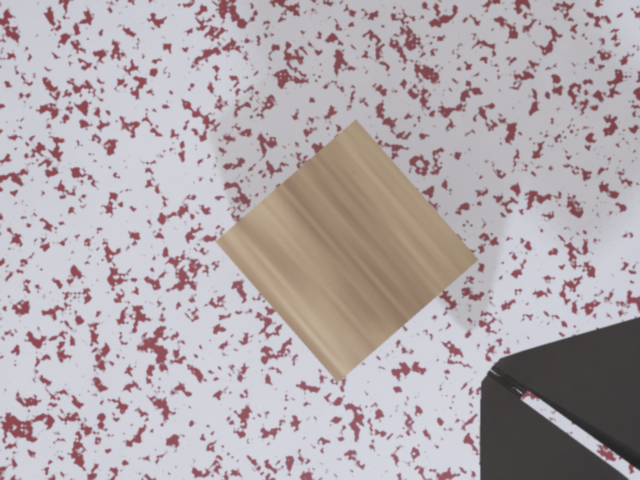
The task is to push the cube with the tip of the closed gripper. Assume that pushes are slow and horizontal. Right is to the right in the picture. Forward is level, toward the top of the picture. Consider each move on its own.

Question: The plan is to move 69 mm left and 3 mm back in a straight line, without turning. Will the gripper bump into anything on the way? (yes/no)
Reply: yes

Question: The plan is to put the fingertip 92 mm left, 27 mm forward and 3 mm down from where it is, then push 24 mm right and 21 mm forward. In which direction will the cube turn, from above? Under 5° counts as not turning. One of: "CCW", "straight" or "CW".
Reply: CW
